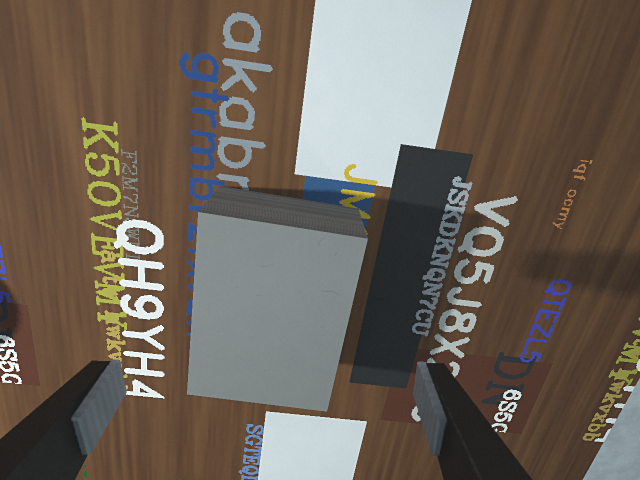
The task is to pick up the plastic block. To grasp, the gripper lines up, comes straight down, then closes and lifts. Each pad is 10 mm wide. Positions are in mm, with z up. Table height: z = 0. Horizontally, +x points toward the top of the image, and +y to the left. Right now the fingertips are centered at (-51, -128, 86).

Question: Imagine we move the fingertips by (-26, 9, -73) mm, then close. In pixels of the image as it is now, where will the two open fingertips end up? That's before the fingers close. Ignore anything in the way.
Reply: (188, 304) and (351, 306)

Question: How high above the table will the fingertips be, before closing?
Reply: 13 mm

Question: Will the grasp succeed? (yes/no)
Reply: yes

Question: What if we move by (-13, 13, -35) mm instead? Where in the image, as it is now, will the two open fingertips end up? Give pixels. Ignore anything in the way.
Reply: (138, 333) and (349, 335)

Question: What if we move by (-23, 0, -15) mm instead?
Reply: (160, 402) and (396, 403)

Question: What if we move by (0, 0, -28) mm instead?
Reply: (164, 311) and (394, 313)

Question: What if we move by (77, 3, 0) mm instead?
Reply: (23, 11) and (439, 19)

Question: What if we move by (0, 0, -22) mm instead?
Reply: (157, 322) and (397, 324)

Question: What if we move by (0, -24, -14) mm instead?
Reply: (234, 338) and (489, 340)
